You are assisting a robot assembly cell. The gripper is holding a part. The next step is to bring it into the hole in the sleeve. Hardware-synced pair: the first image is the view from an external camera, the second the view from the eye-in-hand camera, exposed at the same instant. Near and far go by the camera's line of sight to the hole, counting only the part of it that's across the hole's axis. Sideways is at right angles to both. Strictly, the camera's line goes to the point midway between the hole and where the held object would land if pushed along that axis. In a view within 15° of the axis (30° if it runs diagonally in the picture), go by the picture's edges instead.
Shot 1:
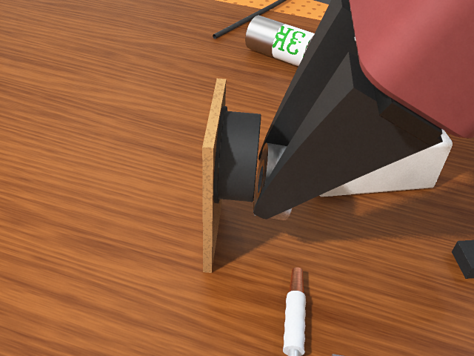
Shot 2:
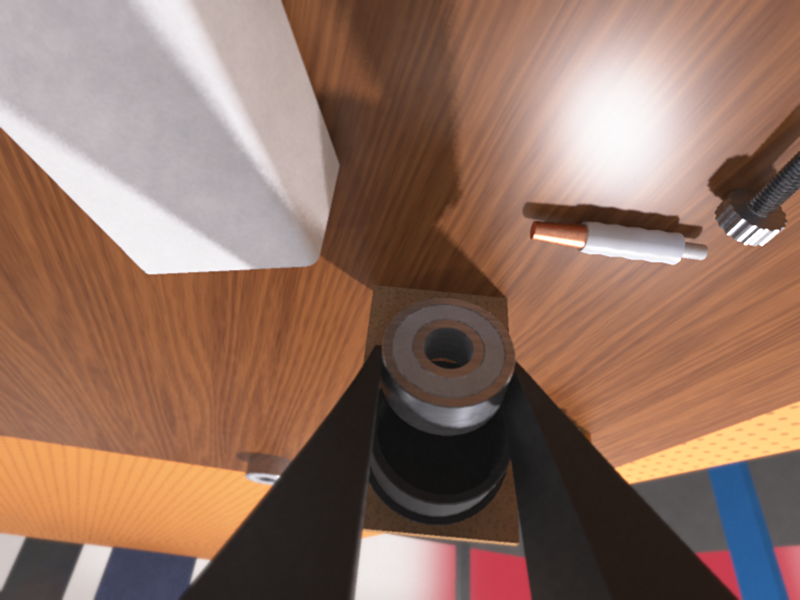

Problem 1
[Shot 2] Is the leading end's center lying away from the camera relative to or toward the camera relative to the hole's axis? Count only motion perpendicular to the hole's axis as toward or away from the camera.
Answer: Away
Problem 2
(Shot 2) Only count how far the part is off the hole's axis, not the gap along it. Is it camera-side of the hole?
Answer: No.
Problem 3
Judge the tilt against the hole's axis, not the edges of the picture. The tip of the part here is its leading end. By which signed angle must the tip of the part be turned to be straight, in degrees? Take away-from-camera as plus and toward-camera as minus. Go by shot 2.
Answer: +6°
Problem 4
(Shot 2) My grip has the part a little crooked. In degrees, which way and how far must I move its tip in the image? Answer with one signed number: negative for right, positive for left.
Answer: 4°
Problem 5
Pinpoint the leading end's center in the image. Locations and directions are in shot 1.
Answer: (260, 179)
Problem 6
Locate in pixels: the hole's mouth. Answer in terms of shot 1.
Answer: (257, 158)
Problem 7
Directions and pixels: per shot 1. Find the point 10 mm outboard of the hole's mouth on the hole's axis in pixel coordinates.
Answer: (280, 160)
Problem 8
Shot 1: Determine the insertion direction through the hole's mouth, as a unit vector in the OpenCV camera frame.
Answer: [-1.00, -0.09, 0.03]
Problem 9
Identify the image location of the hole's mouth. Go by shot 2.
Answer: (441, 426)
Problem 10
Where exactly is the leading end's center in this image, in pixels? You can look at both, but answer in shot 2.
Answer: (442, 377)
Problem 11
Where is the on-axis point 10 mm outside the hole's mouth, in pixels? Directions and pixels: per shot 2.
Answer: (446, 412)
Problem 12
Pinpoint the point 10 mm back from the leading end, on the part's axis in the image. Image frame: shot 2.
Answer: (446, 356)
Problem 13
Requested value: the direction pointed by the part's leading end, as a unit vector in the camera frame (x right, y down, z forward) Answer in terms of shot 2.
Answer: [-0.04, 0.65, 0.76]
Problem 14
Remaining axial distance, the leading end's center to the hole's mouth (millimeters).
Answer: 2.3 mm
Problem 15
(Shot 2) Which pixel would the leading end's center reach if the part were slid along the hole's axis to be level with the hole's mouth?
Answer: (441, 381)
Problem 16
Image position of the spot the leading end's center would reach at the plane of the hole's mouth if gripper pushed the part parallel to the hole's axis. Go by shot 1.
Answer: (255, 178)
